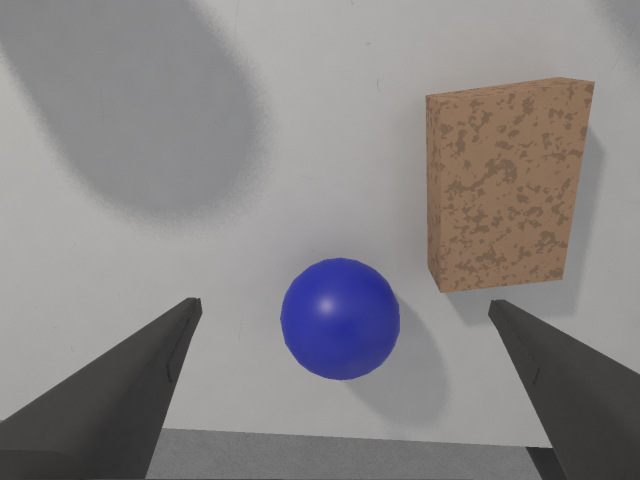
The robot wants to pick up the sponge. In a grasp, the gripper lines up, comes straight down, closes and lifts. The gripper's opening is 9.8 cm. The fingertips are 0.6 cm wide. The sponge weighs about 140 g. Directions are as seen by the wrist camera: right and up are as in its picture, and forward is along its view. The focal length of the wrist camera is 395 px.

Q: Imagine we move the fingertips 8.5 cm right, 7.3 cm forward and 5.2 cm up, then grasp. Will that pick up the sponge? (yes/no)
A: yes

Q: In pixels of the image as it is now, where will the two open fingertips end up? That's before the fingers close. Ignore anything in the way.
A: [405, 182] and [591, 184]

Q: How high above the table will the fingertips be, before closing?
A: 0.9 cm

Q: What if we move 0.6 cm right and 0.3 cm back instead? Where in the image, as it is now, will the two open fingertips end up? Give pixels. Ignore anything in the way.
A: [218, 306] and [512, 308]

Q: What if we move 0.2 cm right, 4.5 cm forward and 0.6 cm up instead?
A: [236, 275] and [451, 276]

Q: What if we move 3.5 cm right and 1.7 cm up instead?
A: [305, 256] and [593, 258]

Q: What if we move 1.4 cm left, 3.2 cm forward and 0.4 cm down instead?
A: [192, 301] and [424, 303]
